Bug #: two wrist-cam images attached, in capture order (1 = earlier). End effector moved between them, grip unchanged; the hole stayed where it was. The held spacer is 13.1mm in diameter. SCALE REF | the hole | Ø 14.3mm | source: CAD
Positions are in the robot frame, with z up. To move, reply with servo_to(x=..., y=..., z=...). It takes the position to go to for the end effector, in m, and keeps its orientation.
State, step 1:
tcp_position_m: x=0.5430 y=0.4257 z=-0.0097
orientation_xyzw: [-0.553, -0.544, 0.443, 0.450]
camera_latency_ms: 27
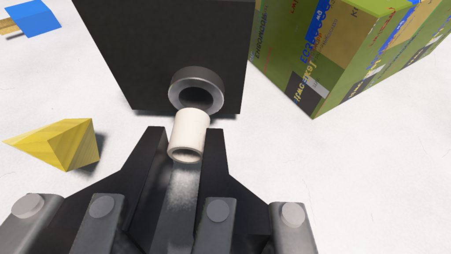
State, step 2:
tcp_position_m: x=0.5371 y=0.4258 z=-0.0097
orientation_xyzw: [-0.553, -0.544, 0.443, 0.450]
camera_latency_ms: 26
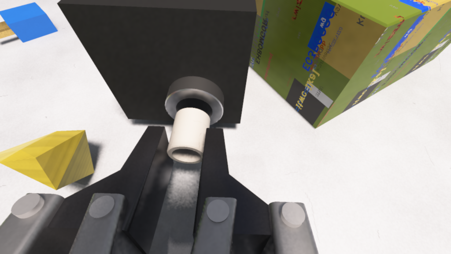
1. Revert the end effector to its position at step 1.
servo_to(x=0.5430, y=0.4257, z=-0.0097)
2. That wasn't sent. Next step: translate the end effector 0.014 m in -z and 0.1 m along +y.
servo_to(x=0.5371, y=0.5258, z=-0.0237)
